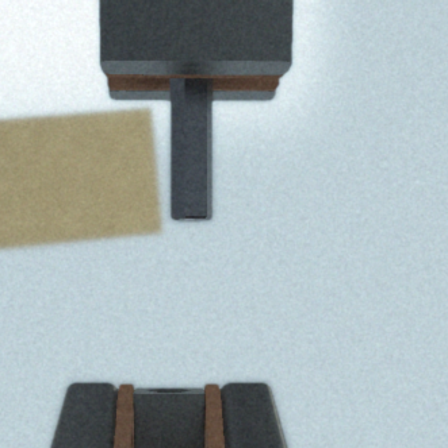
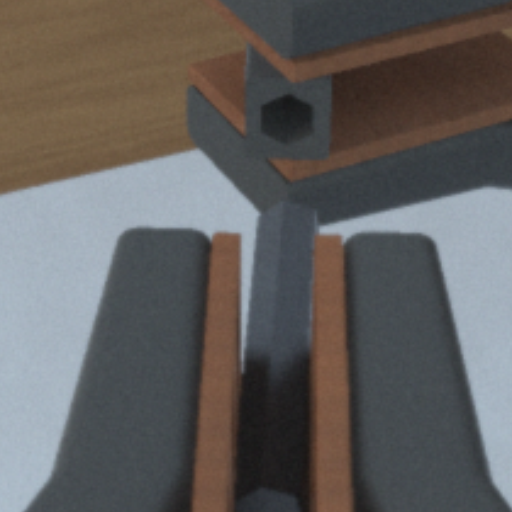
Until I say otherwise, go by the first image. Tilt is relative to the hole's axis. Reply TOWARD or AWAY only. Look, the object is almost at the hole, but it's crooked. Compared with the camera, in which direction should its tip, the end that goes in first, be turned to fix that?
AWAY
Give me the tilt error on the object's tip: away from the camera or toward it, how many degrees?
Toward the camera, 2°
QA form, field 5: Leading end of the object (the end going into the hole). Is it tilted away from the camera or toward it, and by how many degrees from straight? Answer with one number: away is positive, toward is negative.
-2°
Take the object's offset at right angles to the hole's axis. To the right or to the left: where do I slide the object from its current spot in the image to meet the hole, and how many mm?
To the left, 3.0 mm
